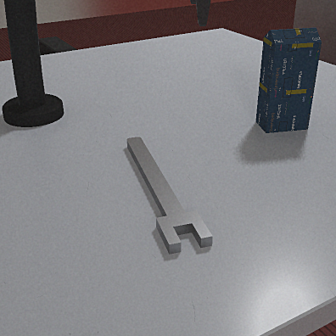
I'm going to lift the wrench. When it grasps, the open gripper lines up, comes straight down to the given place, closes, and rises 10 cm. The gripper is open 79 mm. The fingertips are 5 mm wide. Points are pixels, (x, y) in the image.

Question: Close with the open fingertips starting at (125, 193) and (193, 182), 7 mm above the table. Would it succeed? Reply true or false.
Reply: true
